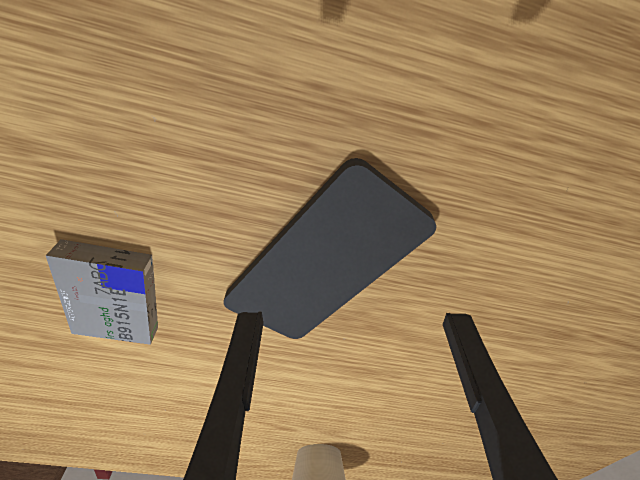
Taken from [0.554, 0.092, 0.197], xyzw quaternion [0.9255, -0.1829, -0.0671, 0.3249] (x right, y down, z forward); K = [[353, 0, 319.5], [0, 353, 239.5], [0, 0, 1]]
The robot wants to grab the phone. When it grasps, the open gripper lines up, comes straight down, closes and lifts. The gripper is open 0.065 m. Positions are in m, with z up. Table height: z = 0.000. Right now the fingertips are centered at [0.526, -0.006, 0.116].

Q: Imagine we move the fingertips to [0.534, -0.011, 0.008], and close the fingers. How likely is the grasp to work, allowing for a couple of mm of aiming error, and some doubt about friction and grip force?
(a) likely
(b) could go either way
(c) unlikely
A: c

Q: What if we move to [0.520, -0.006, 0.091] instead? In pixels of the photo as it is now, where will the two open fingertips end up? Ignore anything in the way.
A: [257, 273] and [413, 274]

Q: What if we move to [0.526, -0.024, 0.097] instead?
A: [288, 307] and [439, 308]
